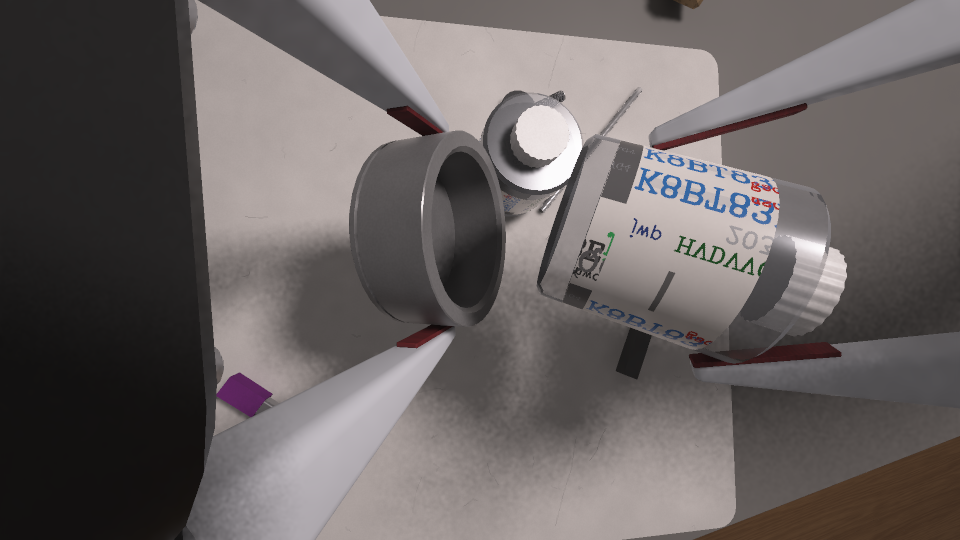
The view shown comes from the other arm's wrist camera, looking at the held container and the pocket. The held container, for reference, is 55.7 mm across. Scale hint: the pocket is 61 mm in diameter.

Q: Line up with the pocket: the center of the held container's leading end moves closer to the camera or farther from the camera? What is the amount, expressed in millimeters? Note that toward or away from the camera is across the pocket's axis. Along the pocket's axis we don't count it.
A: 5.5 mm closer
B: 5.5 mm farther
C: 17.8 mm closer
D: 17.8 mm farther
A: B

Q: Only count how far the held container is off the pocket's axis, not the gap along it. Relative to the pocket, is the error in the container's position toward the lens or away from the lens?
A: Toward the lens

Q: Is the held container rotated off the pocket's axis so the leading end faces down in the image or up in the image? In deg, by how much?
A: Up, 20°

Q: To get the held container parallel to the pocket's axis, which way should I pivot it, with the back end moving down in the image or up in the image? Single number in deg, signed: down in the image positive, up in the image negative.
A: -20

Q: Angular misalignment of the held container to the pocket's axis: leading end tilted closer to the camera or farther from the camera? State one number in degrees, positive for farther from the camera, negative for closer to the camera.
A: -7

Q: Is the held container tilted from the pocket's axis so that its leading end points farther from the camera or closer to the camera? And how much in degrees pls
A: Closer, 7°
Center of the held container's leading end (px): (562, 216)
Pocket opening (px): (473, 231)
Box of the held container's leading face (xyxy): [536, 139, 588, 287]
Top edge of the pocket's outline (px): (469, 152)
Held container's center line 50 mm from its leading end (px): (717, 264)
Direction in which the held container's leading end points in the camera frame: [-0.92, -0.33, 0.23]
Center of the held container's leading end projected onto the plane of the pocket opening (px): (467, 221)
